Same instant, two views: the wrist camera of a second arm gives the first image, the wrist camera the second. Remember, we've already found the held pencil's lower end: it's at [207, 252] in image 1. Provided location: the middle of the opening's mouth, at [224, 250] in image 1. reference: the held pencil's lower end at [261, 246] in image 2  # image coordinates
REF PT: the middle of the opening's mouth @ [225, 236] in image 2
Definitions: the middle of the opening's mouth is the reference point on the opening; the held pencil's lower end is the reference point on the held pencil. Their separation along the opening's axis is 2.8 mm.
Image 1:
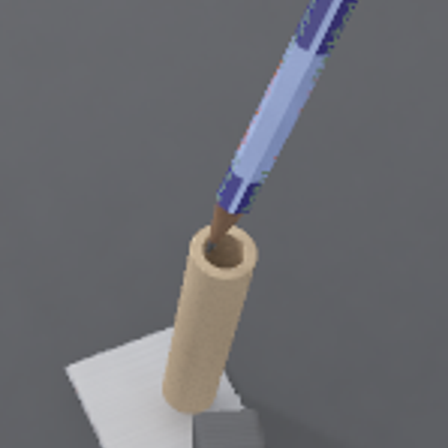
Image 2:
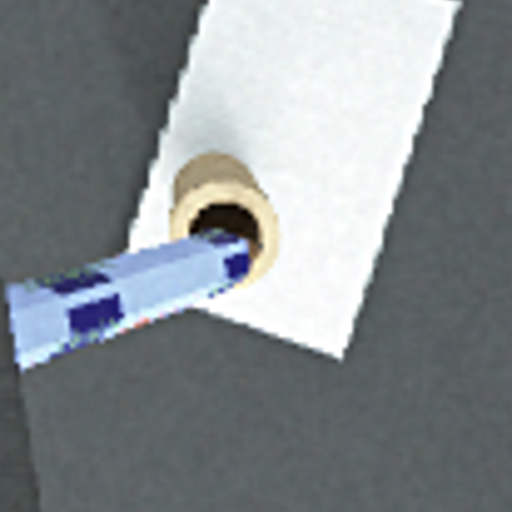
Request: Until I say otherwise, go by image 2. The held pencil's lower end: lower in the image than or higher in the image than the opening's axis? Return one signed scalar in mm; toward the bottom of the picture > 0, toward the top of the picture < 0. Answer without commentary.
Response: 1.2

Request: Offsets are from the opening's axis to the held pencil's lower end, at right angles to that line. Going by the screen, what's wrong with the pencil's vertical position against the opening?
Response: It's low

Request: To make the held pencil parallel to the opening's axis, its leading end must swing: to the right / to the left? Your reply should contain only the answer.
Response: Left

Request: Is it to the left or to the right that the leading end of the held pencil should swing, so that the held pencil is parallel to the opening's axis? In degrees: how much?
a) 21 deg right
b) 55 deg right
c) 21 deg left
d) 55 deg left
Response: c

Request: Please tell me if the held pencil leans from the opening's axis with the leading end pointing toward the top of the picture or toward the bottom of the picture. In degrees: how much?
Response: Up, 1 deg
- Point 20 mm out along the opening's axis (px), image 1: [235, 204]
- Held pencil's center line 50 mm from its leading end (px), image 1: [288, 91]
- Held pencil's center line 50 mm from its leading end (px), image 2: [130, 289]
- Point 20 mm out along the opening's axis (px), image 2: [228, 250]
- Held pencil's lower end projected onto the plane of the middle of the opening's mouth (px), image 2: [260, 244]
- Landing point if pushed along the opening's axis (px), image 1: [206, 258]

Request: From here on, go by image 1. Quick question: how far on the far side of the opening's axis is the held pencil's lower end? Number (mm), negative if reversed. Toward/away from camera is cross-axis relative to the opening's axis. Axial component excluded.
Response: -3.8

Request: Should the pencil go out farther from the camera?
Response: Yes
